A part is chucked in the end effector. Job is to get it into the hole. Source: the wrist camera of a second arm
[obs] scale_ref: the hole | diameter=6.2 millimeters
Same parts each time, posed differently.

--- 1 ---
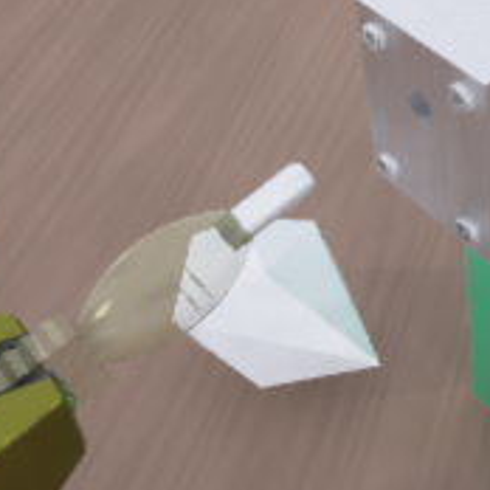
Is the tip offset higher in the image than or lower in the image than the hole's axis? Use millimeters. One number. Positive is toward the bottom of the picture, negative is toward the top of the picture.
0.1
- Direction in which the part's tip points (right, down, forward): [0.74, -0.57, 0.36]

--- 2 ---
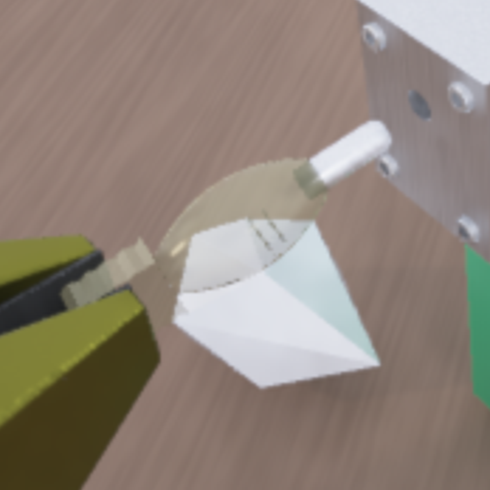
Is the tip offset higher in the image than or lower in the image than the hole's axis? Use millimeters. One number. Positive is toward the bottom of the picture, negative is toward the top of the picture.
0.7
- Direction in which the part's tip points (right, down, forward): [0.81, -0.52, 0.29]

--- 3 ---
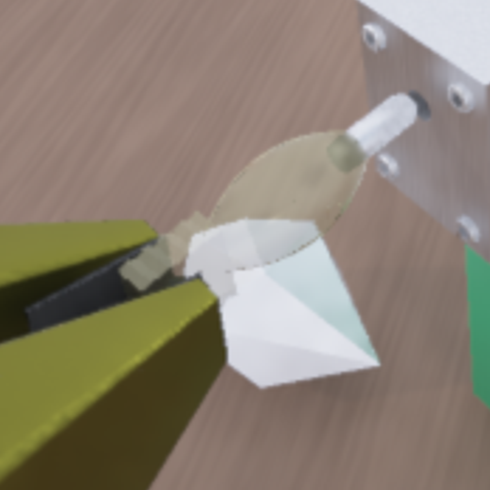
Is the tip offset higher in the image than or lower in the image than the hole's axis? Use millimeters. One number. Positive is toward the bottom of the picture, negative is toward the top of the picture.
-1.1
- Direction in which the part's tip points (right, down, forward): [0.66, -0.49, 0.57]

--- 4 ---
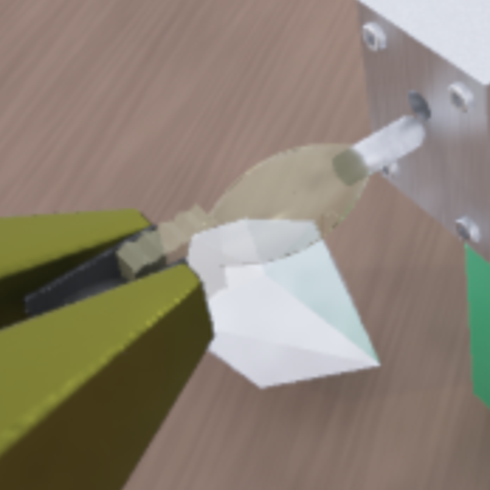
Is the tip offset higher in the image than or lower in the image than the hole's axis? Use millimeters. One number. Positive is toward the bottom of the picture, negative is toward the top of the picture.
3.2
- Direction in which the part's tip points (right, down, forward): [0.75, -0.40, 0.53]

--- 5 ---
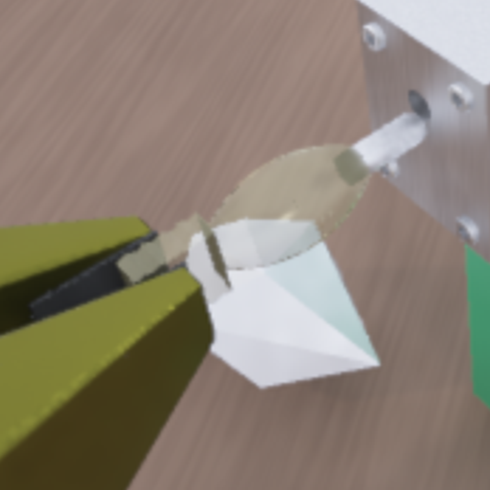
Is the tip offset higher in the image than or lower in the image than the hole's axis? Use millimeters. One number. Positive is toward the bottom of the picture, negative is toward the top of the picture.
2.8
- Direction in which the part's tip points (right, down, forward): [0.77, -0.45, 0.46]

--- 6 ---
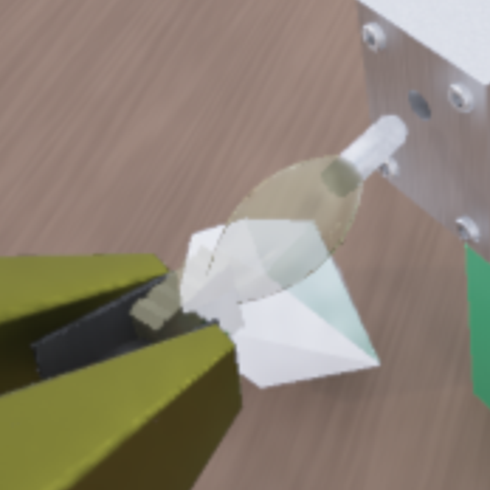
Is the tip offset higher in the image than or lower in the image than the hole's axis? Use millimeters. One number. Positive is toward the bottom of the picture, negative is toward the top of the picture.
1.0
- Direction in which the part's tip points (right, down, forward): [0.59, -0.52, 0.62]

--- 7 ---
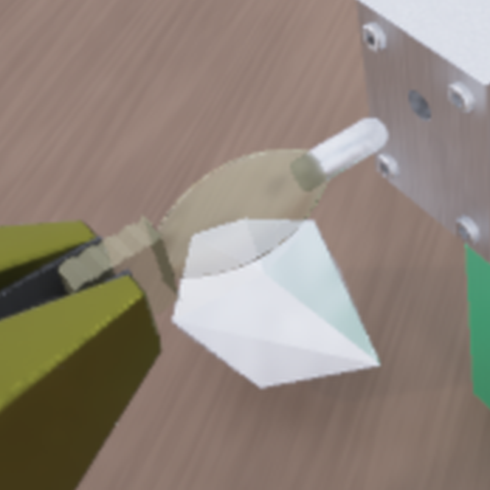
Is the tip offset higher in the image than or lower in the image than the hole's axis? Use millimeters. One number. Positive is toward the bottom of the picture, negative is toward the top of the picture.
0.0
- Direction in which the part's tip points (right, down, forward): [0.76, -0.43, 0.49]

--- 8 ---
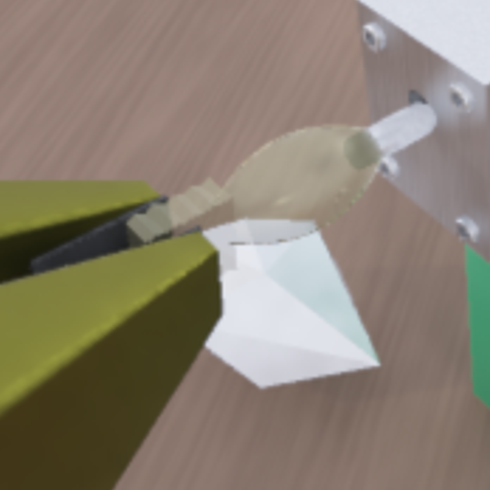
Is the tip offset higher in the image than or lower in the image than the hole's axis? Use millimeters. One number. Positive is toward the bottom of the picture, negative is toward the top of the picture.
2.2
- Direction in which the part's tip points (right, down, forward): [0.73, -0.35, 0.59]
